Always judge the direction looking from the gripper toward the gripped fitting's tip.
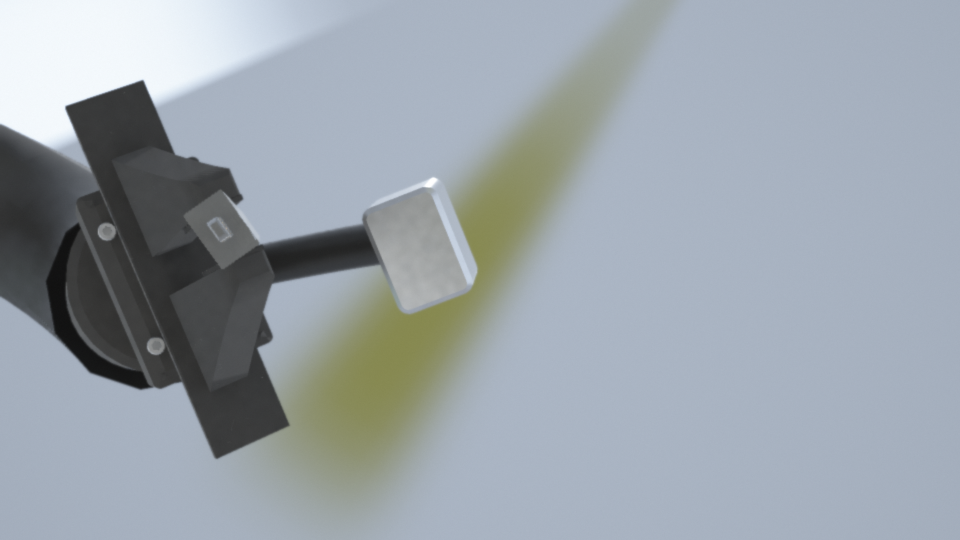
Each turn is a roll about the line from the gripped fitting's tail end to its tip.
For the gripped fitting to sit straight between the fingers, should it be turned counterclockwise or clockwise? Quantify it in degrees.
13.0° counterclockwise
